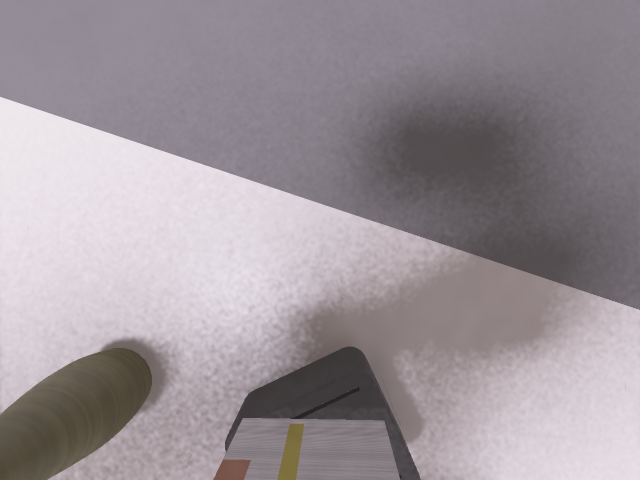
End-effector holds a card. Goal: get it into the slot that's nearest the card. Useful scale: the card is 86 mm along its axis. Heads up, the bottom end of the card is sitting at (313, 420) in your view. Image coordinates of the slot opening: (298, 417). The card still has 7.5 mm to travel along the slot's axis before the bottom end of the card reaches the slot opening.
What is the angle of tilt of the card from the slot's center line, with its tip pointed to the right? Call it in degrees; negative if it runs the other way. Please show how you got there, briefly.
Tip at (313, 420)
30 mm back along its center line: (307, 471)
If it were straight, that would be at (311, 468)
The difference has a component of 3.2 px to the left
At about 3.33 px/mm, that's 3.2 / 3.33 = 1.0 mm
Its tail end leans asin(1.0 / 30) = 2° that way, so its tip points to the right
So: 2
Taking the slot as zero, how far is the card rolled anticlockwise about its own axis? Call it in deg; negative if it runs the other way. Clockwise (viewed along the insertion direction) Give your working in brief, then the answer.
Across its tip, its midline runs from (246, 418) to (380, 421)
Matched to the slot, that would run from (253, 447) to (373, 392)
So it's rolled about 25° clockwise
So: -25
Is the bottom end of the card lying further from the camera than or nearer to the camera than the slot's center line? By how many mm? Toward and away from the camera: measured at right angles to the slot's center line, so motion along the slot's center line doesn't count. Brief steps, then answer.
Tip at (313, 420), slot at (298, 417)
Gap along the axis ≈ 7.5 mm
Pushed straight in, it lands at (313, 411)
Its miss has a component of 7.9 px nearer to the camera
Scale that way ≈ 2.49 px/mm
Offset = 7.9 / 2.49 = 3.2 mm
So: Nearer, 3.2 mm
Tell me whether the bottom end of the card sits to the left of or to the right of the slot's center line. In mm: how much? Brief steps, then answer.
Tip at (313, 420), slot at (298, 417)
Gap along the axis ≈ 7.5 mm
Pushed straight in, it lands at (313, 411)
Its miss has a component of 14.6 px to the right
Scale that way ≈ 2.48 px/mm
Offset = 14.6 / 2.48 = 5.9 mm
So: Right, 5.9 mm
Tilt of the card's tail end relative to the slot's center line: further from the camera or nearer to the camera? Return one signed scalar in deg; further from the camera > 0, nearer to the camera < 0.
2
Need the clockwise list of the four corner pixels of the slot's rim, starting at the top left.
(238, 444), (356, 388), (358, 391), (240, 447)
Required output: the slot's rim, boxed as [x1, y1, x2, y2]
[238, 388, 358, 447]
